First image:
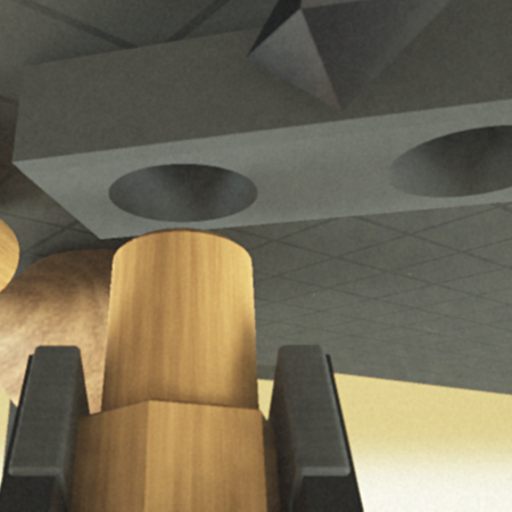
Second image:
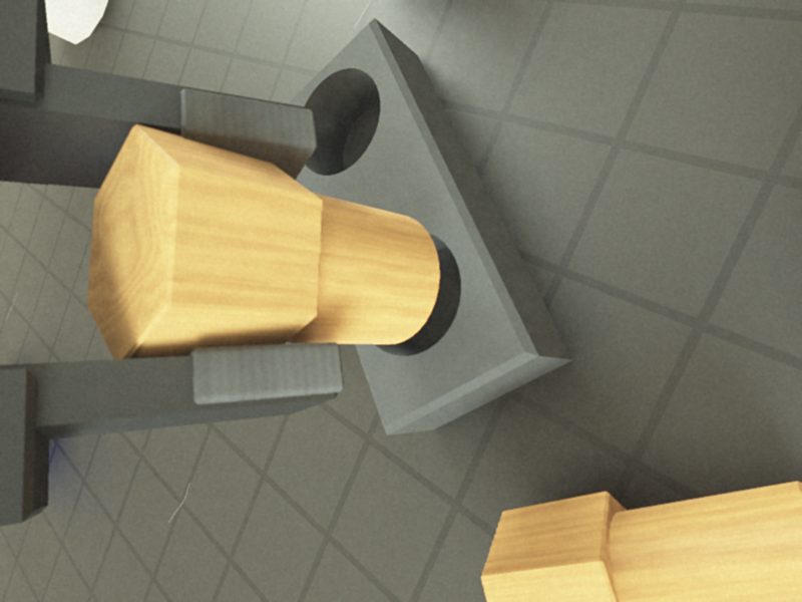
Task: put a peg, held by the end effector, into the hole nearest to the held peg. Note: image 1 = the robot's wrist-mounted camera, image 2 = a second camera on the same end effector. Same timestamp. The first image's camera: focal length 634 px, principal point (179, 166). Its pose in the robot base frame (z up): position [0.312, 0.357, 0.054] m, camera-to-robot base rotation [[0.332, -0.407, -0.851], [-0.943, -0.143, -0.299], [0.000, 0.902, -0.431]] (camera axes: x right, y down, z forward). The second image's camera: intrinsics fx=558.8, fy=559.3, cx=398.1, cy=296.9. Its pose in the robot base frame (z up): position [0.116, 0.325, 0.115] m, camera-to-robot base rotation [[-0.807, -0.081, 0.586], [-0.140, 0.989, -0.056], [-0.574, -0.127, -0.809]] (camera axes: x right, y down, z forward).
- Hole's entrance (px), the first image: (183, 196)

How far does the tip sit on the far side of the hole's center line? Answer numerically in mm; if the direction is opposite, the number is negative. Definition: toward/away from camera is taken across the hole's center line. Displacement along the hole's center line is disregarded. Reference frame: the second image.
-5.0
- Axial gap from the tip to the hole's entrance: 11.6 mm
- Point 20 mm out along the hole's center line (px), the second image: (353, 280)
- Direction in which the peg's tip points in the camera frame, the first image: [0.02, -0.82, 0.57]
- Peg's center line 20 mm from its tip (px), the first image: (180, 350)

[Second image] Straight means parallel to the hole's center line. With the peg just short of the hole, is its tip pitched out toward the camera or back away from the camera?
Out toward the camera
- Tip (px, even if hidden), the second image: (396, 280)
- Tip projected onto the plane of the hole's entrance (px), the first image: (182, 205)
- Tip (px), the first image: (182, 256)

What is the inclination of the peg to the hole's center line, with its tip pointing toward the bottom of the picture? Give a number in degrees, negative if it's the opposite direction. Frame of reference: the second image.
-5

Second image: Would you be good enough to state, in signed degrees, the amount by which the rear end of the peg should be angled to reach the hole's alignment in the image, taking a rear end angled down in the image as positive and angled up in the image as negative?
-5°
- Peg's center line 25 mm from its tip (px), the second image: (305, 268)
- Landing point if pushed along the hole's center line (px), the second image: (423, 287)
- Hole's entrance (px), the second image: (405, 292)

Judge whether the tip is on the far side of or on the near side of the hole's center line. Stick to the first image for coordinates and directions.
Far side

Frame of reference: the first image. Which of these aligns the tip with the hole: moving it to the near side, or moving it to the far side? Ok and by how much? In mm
Near side, 5.5 mm
